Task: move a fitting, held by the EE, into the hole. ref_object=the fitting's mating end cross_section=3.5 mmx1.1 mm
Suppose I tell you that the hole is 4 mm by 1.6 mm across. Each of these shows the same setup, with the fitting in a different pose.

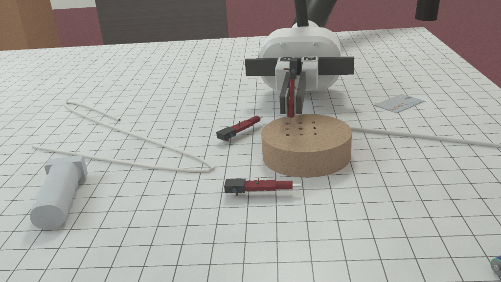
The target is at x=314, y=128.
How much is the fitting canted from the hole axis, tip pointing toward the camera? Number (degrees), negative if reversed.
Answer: +1.1
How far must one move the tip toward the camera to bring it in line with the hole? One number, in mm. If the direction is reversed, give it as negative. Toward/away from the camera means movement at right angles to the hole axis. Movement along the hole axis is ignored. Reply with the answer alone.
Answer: +12
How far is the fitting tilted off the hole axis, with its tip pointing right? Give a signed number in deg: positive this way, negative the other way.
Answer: -4.3
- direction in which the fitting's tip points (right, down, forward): [-0.01, 0.91, 0.42]

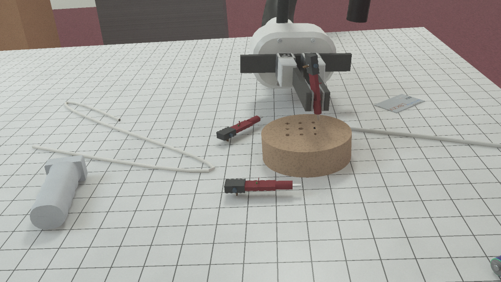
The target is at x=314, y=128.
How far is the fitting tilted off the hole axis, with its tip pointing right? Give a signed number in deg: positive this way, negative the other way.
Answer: +5.8
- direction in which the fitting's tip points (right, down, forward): [0.17, 0.89, 0.43]

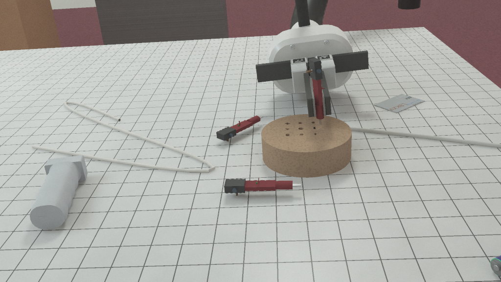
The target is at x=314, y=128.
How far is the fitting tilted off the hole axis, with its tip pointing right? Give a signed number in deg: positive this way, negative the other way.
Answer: +4.7
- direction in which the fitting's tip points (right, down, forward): [0.15, 0.89, 0.43]

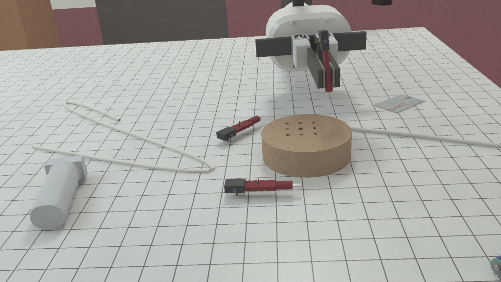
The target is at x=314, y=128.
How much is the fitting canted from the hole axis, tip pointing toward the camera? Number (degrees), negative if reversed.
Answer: +7.2
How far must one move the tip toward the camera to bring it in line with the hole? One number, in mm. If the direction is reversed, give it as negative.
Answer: +13
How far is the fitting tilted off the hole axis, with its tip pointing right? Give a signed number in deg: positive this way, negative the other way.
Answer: +5.6
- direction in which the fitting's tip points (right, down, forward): [0.14, 0.94, 0.30]

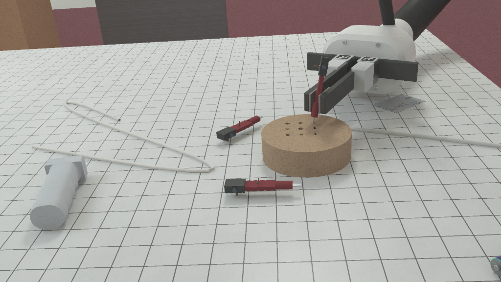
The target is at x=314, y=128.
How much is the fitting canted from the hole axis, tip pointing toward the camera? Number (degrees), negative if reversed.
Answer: +13.2
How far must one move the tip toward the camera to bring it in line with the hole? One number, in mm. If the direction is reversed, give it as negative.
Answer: +3
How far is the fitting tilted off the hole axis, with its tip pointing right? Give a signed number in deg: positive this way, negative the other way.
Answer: -11.2
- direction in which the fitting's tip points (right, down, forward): [-0.15, 0.96, 0.24]

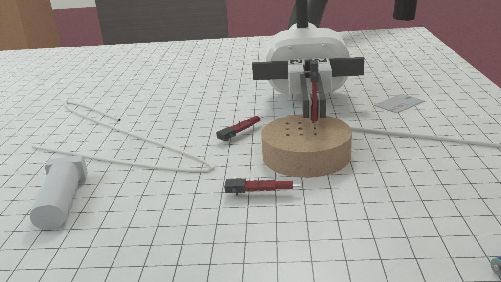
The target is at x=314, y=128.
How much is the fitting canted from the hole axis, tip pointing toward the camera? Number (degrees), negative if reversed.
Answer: 0.0
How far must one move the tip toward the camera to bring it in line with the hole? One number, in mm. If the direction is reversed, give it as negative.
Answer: 0
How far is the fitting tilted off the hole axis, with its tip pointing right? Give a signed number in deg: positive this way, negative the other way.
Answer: 0.0
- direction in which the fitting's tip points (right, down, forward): [0.07, 0.90, 0.43]
